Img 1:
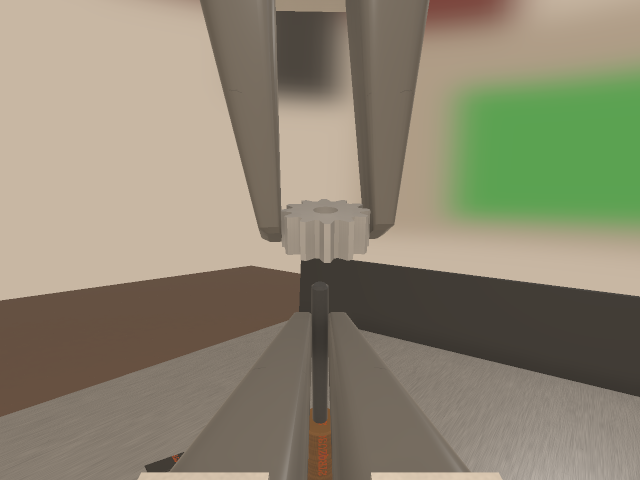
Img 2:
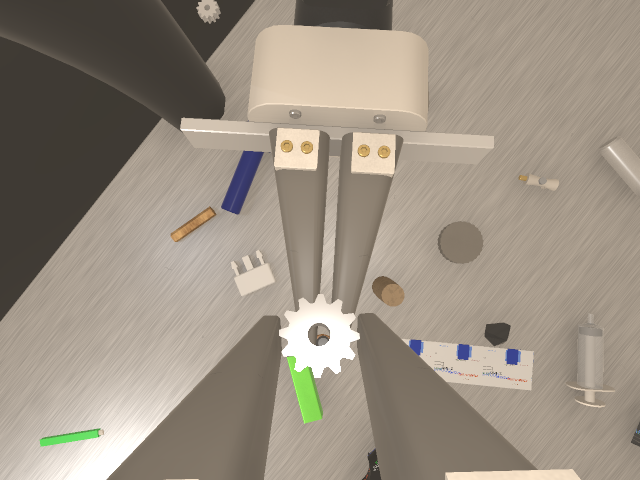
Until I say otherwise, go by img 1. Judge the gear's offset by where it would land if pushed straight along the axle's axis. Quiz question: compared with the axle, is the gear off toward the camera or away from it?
Toward it
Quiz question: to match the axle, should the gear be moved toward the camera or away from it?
Away from it
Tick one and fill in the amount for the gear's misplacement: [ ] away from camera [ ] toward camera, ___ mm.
Toward camera, 1.3 mm
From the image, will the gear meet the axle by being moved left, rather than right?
Yes
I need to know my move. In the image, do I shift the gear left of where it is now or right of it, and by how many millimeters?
Left of it, 1.5 mm
